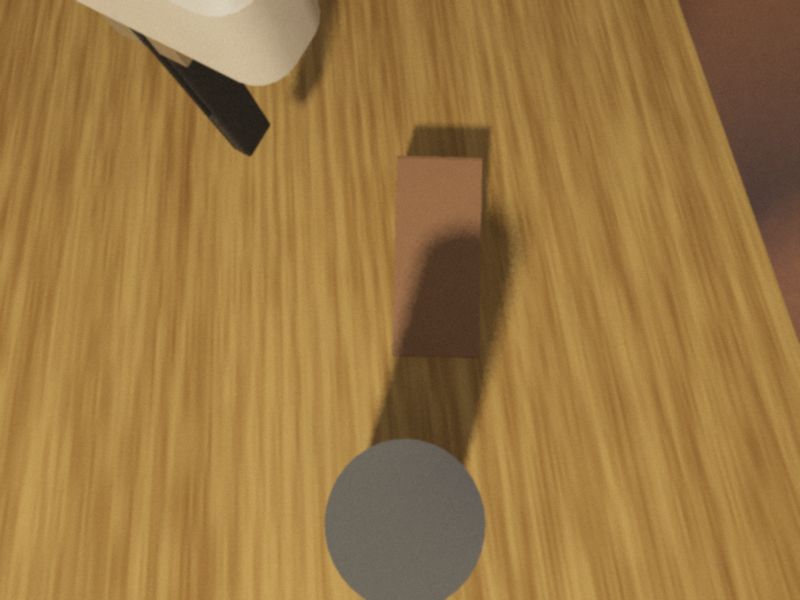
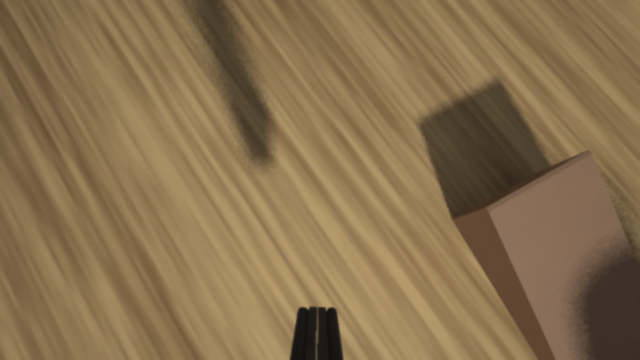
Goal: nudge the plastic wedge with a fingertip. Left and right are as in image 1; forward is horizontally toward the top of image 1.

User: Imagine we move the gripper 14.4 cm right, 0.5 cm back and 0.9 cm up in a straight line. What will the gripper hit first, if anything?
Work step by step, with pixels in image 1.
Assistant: Path of the gripper's tip: (252, 136) to (513, 137)
Height above the table: 6.5 cm to 7.4 cm
Nothing is in the way.
Answer: Nothing
